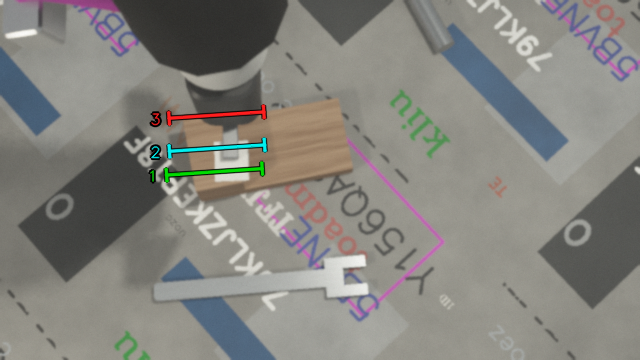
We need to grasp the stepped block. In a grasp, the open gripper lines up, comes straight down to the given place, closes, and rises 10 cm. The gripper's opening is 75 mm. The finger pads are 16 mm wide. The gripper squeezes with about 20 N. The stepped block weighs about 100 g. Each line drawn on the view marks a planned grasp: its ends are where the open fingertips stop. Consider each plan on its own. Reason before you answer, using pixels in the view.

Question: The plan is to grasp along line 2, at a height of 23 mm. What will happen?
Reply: Open fingertips: (169, 151) and (264, 144)
Way in: clear.
The fingers overlap it by 19 mm from their tips.
Width at the pads: 38 mm
Once gripped, the pads press on it about 5° from head-on.
Weight: about 100 g
Center of mass: (250, 151), 30 mm horizontally from the middle of where it's gripped
The pads can hold that.
Answer: It's held firmly, and lifts cleanly.

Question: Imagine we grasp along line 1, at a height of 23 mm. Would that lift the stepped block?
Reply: Open fingertips: (166, 175) and (262, 168)
Way in: clear.
The fingers overlap it by 20 mm from their tips.
Width at the pads: 37 mm
Once gripped, the pads press on it about 5° from head-on.
Weight: about 100 g
Center of mass: (250, 151), 32 mm horizontally from the middle of where it's gripped
The pads can hold that.
Answer: Yes.
